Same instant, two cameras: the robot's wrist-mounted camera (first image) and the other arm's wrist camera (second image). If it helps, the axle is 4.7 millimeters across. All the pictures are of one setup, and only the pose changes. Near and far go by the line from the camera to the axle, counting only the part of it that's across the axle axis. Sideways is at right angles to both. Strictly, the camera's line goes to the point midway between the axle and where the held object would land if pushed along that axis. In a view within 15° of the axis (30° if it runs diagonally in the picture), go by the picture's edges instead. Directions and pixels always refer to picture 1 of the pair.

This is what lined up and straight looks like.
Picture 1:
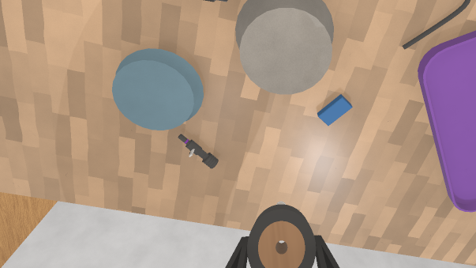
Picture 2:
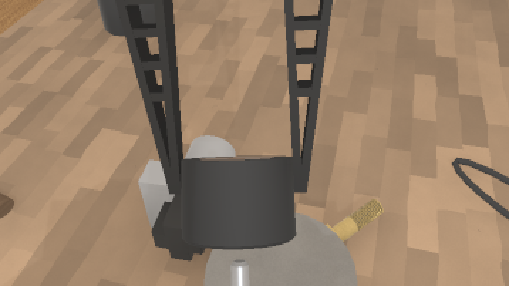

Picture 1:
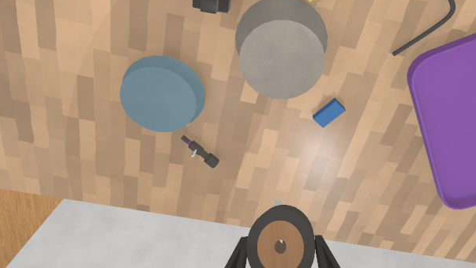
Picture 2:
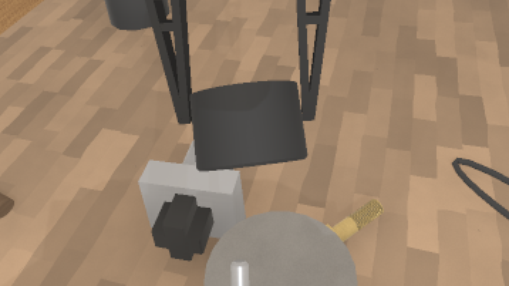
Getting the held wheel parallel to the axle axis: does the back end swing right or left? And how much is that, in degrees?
5 degrees right

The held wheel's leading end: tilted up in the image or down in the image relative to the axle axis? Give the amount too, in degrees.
1 degree down

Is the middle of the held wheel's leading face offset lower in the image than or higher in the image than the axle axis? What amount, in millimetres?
0.8 mm lower
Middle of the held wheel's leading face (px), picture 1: (284, 237)

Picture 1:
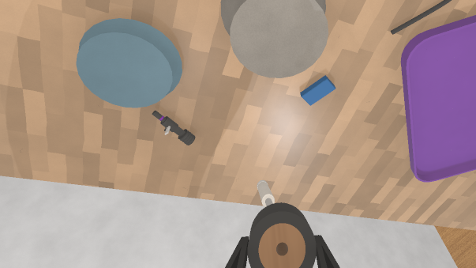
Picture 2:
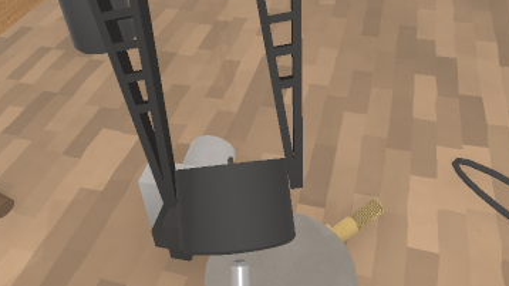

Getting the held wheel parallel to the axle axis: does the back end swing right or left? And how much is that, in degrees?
4 degrees right

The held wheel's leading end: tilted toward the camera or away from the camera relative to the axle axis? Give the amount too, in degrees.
4 degrees away

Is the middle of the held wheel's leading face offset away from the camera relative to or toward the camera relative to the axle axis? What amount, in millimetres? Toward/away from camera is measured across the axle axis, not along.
1.6 mm away
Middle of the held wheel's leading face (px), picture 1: (280, 234)
